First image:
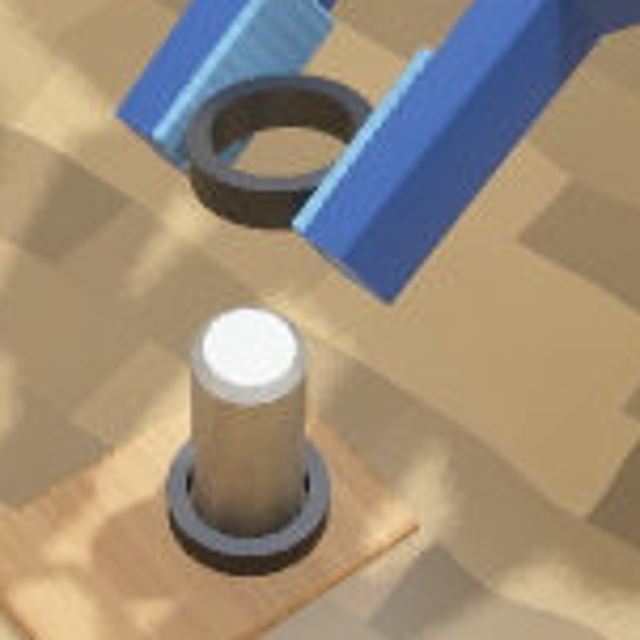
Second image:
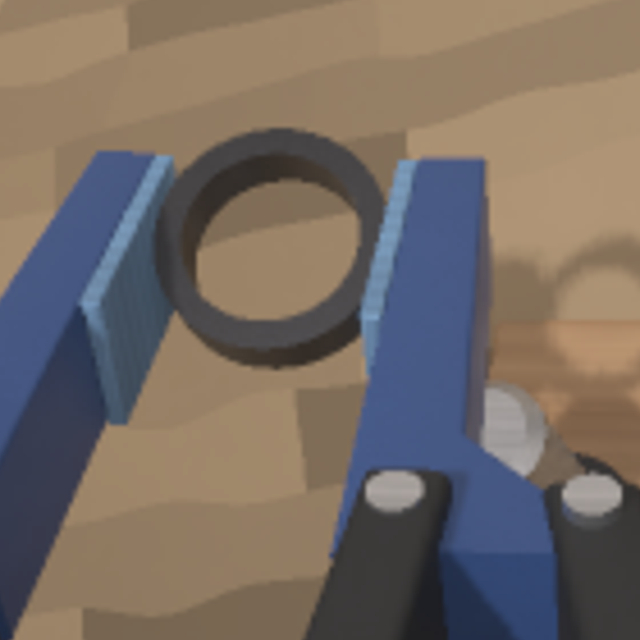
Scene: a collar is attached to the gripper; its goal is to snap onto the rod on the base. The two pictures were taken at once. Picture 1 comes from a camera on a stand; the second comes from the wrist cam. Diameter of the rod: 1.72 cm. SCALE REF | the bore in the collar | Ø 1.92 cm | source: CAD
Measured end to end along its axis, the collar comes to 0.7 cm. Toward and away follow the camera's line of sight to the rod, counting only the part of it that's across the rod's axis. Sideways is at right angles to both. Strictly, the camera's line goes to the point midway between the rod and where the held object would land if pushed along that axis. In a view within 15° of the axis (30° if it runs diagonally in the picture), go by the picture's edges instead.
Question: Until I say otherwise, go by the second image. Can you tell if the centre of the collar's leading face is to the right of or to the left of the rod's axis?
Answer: left
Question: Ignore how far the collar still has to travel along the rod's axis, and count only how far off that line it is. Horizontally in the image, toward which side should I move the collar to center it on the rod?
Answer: The right.
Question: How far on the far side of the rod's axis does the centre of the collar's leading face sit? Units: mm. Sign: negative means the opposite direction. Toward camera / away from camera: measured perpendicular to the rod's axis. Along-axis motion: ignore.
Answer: 4.3
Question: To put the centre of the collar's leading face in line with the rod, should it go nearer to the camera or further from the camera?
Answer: nearer
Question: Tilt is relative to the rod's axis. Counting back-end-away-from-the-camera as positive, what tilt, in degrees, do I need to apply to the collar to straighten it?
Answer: 14 degrees
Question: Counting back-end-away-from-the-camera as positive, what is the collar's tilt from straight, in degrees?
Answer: -14 degrees
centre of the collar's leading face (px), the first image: x=285, y=171
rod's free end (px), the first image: x=249, y=347
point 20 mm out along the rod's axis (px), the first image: x=250, y=266
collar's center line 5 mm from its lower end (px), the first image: x=283, y=141
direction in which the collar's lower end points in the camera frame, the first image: [0.04, 0.74, 0.67]
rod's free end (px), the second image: x=478, y=432
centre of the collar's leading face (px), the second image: x=281, y=260
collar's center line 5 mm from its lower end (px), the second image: x=272, y=241
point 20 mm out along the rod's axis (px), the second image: x=426, y=368
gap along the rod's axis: 48.0 mm
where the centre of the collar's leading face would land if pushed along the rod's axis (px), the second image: x=430, y=435
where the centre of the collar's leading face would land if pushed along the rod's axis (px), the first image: x=280, y=375
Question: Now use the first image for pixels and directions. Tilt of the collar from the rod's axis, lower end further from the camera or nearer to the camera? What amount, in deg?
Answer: nearer, 15°
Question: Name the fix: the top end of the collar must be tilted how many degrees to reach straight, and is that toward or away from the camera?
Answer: 15 degrees toward the camera
